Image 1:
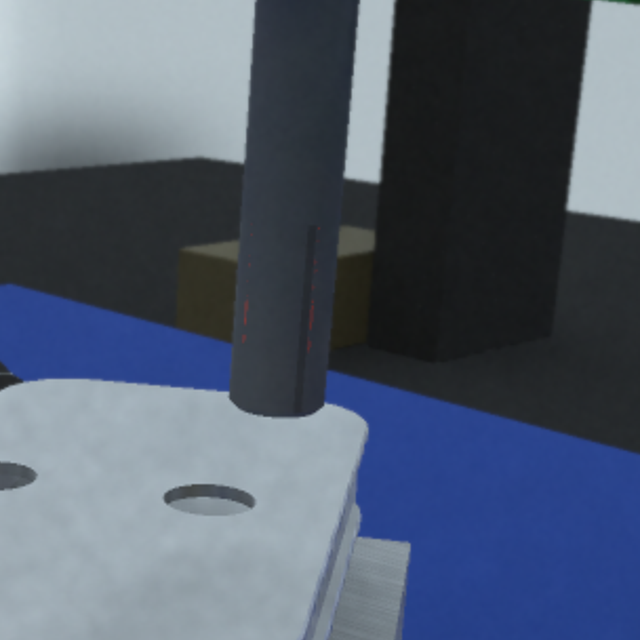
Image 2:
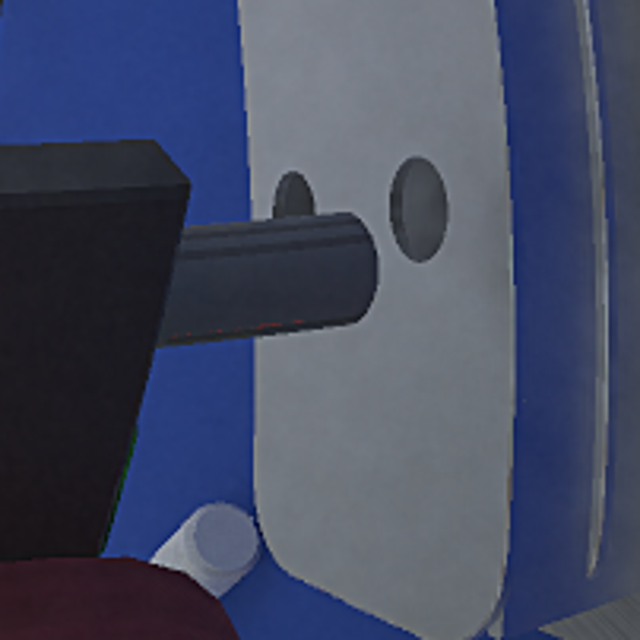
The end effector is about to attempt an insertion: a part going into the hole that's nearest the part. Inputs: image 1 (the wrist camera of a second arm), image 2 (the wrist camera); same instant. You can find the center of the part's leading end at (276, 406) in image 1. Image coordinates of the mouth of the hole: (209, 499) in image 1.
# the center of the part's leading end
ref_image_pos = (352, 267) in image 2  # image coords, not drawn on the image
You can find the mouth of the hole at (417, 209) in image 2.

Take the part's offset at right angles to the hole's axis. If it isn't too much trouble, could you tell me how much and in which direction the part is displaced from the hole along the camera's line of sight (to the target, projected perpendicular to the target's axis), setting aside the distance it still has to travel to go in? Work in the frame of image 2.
9.7 mm toward the camera
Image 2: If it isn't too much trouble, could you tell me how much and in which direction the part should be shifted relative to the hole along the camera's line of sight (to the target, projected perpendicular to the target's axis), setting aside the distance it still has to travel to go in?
9.7 mm away from the camera
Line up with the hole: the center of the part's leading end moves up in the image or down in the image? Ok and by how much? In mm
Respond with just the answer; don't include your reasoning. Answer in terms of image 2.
6.3 mm up
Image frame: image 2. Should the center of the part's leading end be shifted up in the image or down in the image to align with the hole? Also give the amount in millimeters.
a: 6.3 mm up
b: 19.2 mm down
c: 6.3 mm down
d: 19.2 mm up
a
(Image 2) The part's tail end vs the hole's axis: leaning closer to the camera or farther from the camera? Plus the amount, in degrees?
1° closer
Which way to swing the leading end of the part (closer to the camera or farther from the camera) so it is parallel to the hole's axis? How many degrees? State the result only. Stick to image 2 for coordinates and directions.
1° closer
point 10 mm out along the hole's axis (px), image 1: (212, 437)
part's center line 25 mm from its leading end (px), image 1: (289, 235)
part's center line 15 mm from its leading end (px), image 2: (248, 279)
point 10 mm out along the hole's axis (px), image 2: (358, 216)
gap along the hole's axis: 17.5 mm
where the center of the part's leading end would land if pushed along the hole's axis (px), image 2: (462, 251)
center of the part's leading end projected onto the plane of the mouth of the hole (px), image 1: (268, 519)
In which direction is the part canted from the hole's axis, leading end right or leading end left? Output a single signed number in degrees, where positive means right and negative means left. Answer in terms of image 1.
-1
